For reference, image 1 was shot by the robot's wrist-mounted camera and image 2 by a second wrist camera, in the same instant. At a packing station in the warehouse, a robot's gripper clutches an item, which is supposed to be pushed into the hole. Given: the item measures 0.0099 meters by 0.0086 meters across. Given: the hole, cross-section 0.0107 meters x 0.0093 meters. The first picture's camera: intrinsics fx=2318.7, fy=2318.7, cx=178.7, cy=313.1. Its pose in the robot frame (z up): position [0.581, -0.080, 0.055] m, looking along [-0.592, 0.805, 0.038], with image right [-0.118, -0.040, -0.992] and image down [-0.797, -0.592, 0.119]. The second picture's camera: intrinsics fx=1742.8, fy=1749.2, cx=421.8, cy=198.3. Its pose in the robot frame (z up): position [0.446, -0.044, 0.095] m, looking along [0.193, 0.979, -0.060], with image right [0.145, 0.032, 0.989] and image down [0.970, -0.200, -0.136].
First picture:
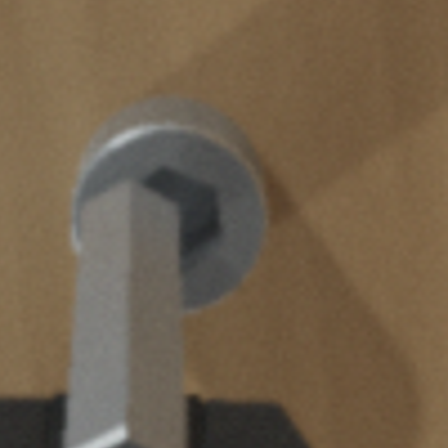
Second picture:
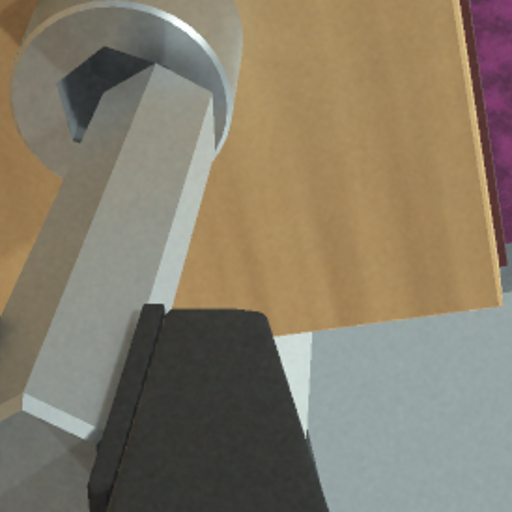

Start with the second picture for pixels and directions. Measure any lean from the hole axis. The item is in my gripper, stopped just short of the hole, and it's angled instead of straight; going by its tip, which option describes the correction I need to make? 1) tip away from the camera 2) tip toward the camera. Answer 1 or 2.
2
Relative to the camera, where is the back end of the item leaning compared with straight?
Toward the camera
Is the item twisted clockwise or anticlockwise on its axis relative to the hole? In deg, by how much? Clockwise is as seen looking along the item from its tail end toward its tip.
9 deg clockwise
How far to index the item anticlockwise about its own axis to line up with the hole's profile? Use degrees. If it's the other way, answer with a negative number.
9
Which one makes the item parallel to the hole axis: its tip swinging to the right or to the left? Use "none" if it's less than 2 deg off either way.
Left
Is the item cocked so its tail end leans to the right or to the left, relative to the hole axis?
Left
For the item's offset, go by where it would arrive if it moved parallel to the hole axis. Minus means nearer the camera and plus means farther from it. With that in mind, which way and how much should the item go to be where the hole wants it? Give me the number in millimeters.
+1.1 mm
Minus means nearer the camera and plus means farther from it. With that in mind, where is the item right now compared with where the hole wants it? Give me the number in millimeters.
-1.1 mm
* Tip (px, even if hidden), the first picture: (129, 228)
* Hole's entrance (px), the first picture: (169, 222)
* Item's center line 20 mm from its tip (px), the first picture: (128, 316)
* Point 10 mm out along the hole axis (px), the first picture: (168, 250)
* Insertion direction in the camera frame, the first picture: [0.00, -0.29, 0.96]
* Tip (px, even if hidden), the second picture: (160, 119)
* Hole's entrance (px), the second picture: (120, 104)
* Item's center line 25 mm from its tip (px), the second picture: (110, 258)
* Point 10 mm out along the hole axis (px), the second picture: (103, 166)
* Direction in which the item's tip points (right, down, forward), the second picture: [0.00, -0.41, 0.91]
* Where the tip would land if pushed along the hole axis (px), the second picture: (164, 104)
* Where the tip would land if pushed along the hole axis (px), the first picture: (130, 221)
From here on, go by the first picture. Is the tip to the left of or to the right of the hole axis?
Left
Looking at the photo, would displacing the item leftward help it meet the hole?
No
